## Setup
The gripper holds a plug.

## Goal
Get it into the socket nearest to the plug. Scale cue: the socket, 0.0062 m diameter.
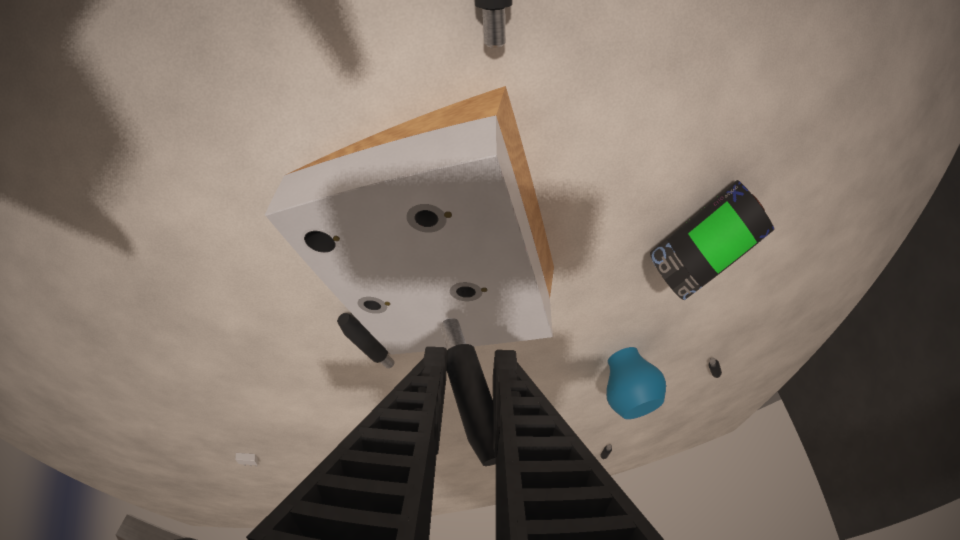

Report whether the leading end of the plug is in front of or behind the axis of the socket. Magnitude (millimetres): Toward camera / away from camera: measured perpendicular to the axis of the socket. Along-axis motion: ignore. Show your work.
Tip at [448, 322], socket at [466, 292]
Gap along the axis ≈ 13.5 mm
Pushed straight in, it lands at [451, 284]
Its miss has a component of 6.8 px toward the viewer
Scale that way ≈ 1.88 px/mm
Offset = 6.8 / 1.88 = 3.6 mm
So: 3.6 mm in front

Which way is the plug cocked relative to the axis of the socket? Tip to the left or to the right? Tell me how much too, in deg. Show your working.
Tip at [448, 322]
30 mm back along its center line: [478, 415]
If it were straight, that would be at [441, 422]
The difference has a component of 36.9 px to the right
At about 3.99 px/mm, that's 36.9 / 3.99 = 9.2 mm
Its back end leans asin(9.2 / 30) = 18° that way, so its tip points to the left
So: 18 deg left

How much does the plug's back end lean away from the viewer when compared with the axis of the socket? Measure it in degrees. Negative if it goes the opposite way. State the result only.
-6

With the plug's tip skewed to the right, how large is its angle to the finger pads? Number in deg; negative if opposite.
-18
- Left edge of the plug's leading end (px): [442, 323]
